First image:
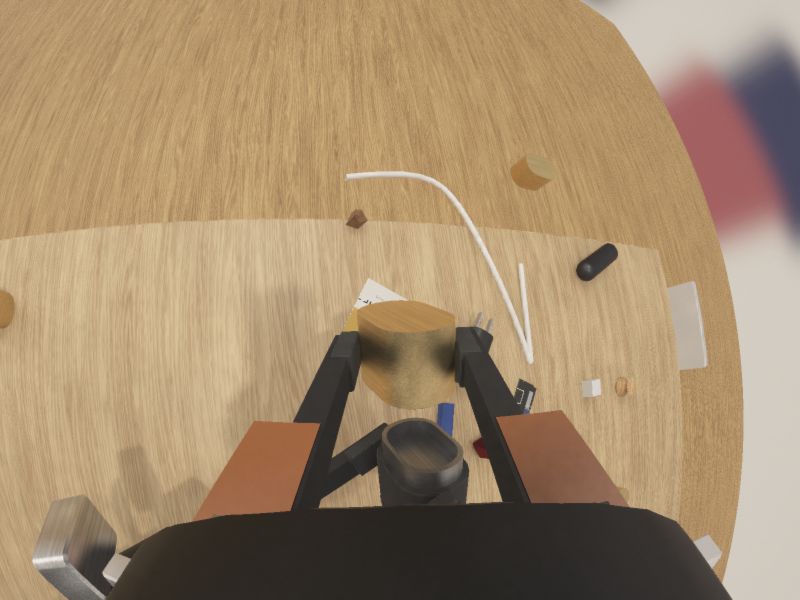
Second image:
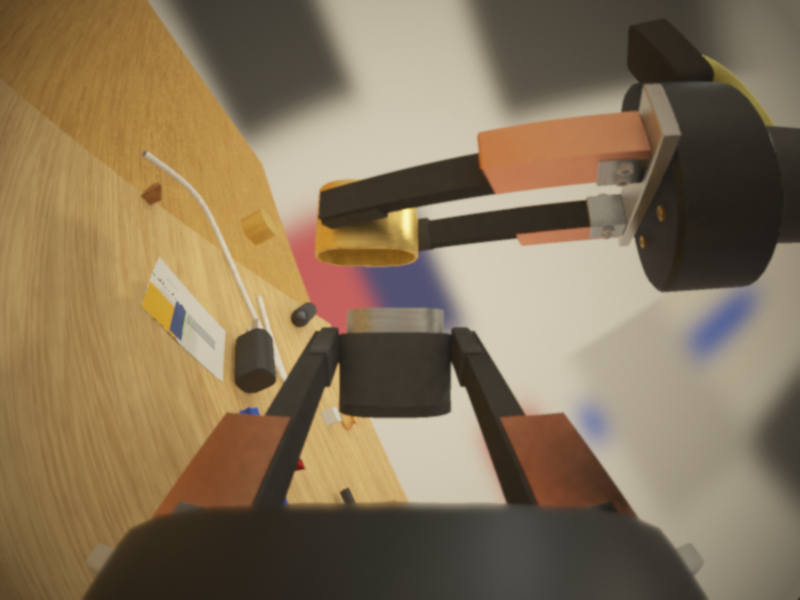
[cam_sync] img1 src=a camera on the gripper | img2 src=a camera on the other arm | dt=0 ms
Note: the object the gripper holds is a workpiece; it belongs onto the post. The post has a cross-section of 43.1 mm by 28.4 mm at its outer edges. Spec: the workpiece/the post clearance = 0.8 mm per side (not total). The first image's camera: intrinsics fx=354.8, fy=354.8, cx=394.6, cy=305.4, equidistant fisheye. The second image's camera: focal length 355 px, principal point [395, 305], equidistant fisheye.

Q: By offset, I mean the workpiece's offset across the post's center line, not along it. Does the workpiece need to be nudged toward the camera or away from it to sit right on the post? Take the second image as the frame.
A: Toward it
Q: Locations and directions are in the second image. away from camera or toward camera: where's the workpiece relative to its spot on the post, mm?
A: away from camera, 1.0 mm
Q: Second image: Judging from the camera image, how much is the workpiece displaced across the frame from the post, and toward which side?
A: 13.2 mm toward the left
